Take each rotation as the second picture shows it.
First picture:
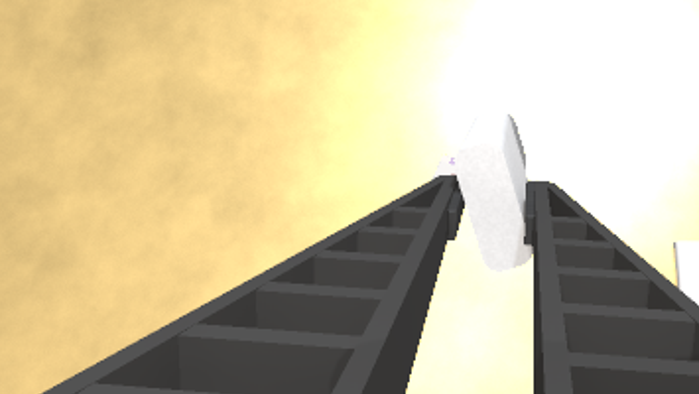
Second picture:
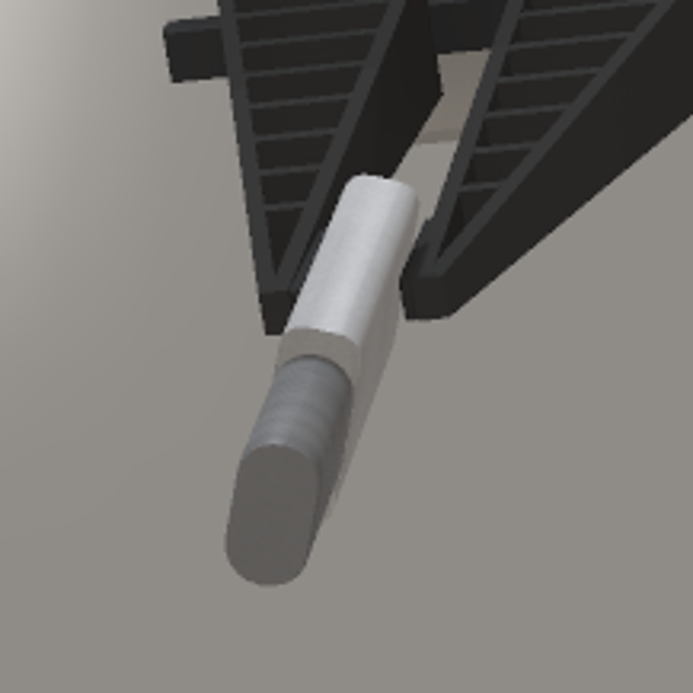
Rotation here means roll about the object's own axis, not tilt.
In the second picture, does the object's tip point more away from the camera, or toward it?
Toward

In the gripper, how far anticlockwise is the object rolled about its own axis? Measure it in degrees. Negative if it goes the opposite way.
-20

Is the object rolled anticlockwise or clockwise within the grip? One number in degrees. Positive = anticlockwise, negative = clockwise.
-20
